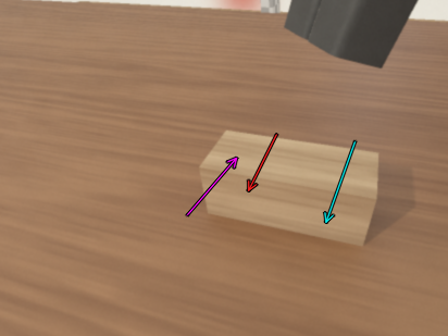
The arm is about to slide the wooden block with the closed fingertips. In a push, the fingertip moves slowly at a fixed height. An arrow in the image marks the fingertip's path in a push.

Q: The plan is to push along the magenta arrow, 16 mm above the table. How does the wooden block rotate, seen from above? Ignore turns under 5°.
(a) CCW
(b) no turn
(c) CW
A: c
